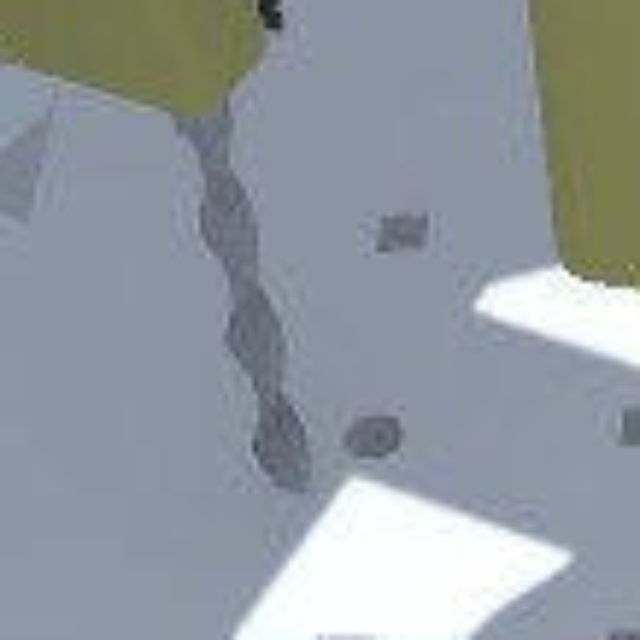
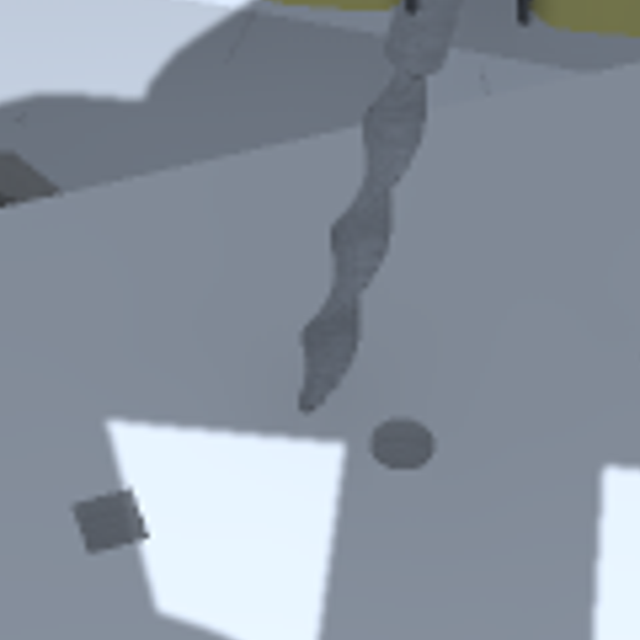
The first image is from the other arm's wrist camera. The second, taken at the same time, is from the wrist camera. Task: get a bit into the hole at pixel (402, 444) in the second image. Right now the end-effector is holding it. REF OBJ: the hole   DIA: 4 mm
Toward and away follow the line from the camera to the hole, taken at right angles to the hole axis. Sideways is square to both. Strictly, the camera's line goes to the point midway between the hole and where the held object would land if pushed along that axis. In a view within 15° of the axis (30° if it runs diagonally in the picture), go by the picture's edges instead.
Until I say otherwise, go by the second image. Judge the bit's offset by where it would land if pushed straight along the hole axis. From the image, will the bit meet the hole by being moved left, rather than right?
No
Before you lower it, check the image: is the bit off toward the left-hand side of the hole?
Yes
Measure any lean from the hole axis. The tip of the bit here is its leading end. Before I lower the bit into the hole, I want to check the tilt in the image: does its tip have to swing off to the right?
Yes
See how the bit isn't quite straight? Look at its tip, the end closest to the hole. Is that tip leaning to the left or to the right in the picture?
Left
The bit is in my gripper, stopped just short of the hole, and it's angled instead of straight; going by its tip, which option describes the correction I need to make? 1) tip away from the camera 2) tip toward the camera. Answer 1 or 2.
1
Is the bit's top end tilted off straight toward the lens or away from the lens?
Away from the lens, 5 degrees.
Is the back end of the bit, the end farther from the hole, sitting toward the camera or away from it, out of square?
Away from it
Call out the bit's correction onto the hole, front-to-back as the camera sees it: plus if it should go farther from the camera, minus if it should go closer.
-3 mm
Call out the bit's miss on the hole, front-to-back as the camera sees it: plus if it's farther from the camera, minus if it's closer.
+3 mm
